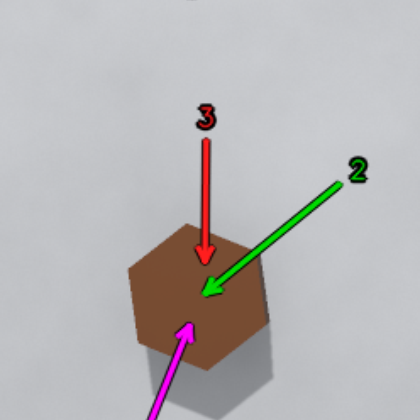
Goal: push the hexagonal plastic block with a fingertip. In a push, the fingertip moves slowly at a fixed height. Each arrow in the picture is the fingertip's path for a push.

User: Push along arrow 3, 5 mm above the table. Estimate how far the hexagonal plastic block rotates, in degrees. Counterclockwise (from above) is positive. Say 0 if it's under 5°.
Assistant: 0
